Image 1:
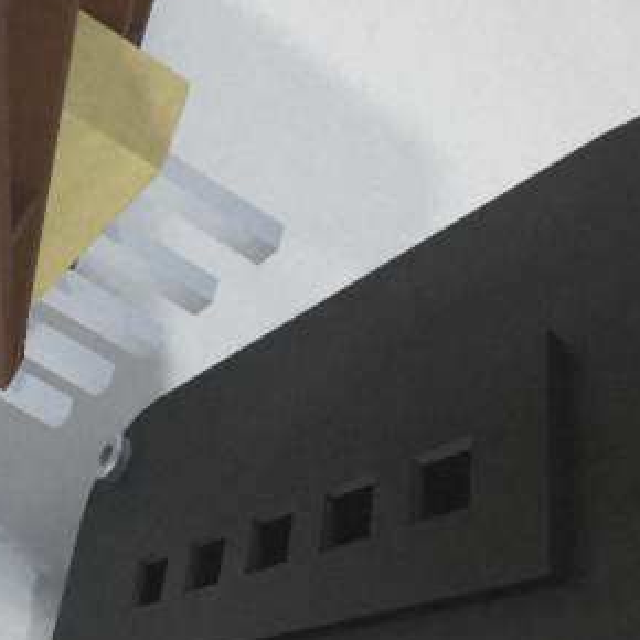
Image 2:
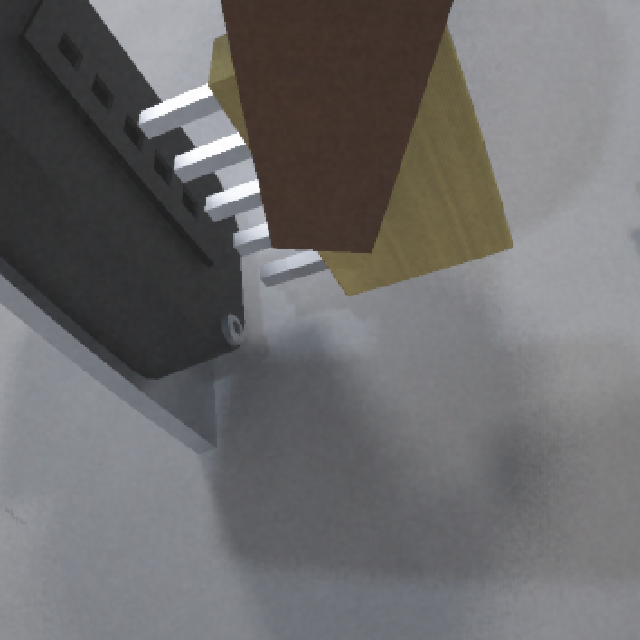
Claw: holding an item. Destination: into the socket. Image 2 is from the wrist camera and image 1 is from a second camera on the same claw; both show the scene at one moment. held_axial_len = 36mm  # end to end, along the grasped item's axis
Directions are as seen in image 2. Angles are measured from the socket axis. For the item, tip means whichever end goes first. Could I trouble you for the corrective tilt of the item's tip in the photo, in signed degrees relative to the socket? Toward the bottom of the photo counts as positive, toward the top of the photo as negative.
+5°
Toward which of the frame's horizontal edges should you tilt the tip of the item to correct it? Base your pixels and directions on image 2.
Toward the bottom edge
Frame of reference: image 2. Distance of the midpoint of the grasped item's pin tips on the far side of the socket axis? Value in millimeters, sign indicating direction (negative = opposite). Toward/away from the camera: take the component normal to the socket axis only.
-9.6
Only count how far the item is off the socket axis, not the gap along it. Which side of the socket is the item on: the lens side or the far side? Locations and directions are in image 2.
the lens side
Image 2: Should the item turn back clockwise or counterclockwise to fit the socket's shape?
clockwise
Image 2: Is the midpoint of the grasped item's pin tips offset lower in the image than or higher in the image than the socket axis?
Lower
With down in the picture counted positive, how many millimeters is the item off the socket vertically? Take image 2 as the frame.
14.4 mm
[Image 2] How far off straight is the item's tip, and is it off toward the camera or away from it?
3°, away from the camera
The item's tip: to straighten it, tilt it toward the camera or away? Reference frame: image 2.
Toward, by 3°.
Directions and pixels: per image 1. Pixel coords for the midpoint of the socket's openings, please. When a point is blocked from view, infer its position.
(269, 538)
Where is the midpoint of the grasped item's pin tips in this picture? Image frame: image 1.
(152, 342)
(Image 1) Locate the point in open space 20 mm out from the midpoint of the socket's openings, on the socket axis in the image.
(34, 426)
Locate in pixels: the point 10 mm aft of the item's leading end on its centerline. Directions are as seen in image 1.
(51, 282)
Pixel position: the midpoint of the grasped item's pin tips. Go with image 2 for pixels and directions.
(210, 209)
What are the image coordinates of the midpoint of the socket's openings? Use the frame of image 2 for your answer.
(133, 132)
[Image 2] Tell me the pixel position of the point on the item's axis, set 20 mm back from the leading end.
(352, 161)
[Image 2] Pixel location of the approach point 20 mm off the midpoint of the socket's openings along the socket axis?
(252, 72)
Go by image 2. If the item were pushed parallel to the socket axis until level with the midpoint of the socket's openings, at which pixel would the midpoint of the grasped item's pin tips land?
(152, 236)
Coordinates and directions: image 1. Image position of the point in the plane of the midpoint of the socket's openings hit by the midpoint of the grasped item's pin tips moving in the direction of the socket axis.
(241, 388)
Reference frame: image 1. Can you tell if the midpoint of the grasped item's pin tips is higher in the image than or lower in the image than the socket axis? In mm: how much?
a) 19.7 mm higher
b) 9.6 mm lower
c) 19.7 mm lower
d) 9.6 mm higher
d
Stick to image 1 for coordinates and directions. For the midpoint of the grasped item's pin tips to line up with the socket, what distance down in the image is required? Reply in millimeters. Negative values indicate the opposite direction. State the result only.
9.6
